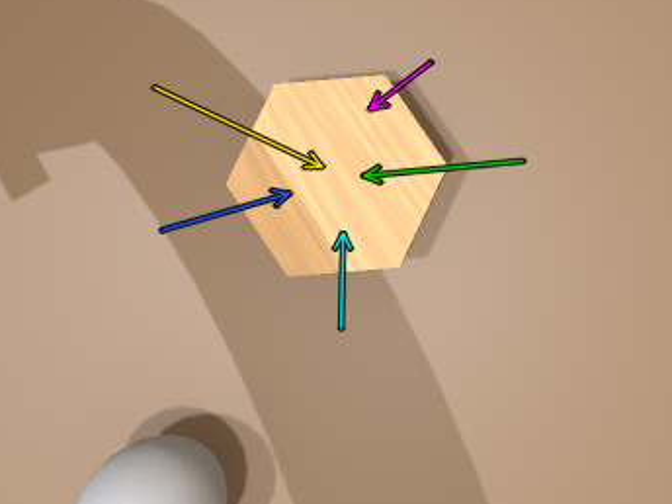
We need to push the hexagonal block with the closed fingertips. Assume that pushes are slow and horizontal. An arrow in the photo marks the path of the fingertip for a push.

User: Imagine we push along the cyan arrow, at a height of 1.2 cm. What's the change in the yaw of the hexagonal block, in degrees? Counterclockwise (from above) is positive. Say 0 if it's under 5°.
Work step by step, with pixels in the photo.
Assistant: The push goes from (341, 328) to (343, 233).
In the photo, it goes mostly up.
The center of mass is at (342, 174).
The push's line passes through the center of mass.
Pushing up, through the center of mass, slides it with almost no turn.
Answer: 0
